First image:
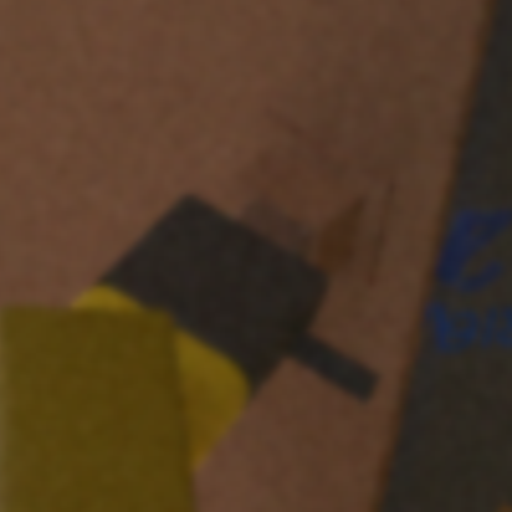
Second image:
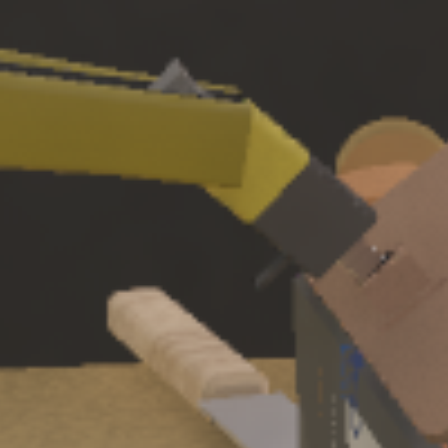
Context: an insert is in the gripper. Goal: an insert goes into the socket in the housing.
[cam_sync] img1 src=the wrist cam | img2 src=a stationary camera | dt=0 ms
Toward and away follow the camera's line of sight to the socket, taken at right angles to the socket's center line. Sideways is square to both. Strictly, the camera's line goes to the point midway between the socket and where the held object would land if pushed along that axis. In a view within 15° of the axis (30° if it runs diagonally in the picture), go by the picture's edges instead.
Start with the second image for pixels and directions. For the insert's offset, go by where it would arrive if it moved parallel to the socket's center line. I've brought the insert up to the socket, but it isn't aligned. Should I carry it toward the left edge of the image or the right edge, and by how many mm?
The right edge, 1.3 mm
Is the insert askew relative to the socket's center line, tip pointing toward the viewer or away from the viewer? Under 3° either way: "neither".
away
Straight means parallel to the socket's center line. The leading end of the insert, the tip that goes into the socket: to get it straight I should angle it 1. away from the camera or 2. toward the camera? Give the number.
2
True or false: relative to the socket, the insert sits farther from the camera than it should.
False
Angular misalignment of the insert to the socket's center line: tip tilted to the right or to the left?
right
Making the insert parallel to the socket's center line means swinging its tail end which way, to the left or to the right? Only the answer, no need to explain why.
right
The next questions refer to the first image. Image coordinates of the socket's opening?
x=268, y=237
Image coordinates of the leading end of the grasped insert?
x=276, y=227
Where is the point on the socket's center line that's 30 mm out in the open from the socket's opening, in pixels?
x=40, y=417
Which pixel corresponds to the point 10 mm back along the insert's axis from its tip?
x=224, y=284
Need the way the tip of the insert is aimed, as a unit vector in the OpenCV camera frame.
[0.53, -0.35, 0.77]
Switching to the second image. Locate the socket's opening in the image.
x=378, y=263
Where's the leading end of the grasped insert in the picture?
x=370, y=266
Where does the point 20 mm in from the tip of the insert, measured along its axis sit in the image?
x=281, y=190
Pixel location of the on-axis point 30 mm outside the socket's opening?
x=264, y=123
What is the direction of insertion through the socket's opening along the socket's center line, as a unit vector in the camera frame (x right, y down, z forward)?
[0.63, 0.76, 0.13]
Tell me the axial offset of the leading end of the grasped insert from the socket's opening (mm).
1.2
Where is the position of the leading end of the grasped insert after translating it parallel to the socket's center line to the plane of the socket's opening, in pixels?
x=375, y=271
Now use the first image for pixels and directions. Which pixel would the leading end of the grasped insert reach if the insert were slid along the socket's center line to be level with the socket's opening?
x=284, y=220
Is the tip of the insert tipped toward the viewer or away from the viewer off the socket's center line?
away
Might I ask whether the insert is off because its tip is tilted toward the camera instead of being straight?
No
